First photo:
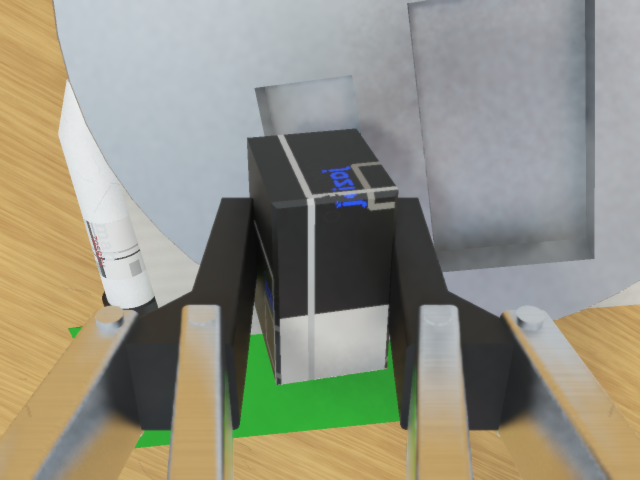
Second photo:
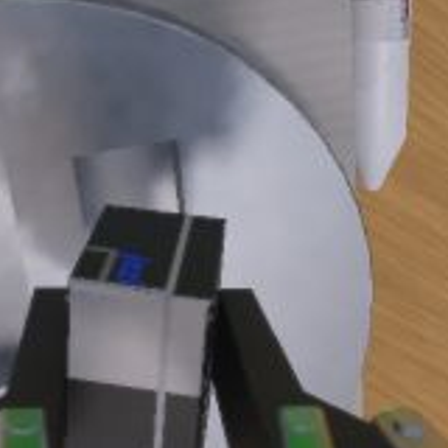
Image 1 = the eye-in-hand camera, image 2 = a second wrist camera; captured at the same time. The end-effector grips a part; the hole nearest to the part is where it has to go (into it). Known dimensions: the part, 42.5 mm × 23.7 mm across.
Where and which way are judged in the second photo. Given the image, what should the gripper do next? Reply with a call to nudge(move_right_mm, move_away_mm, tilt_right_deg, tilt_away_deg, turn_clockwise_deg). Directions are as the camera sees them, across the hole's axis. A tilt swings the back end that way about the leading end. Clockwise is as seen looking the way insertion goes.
nudge(-0.3, 0.2, 17, 7, -10)
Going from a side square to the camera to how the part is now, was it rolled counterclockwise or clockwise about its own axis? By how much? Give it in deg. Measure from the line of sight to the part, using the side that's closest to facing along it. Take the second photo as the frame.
counterclockwise, 10 degrees
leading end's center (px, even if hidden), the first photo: [302, 218]
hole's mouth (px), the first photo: [317, 161]
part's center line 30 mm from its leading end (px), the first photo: [333, 292]
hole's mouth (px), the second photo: [136, 230]
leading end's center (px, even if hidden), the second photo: [159, 304]
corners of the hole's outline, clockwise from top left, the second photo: [71, 157], [177, 139], [195, 297], [97, 316]
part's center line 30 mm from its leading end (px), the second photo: [133, 402]
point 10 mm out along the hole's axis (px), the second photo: [142, 252]
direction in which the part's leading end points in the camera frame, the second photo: [0.16, -0.27, 0.95]
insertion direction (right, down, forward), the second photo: [-0.17, -0.31, 0.93]
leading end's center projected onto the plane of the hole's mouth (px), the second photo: [137, 229]
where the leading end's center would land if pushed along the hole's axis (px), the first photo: [316, 163]
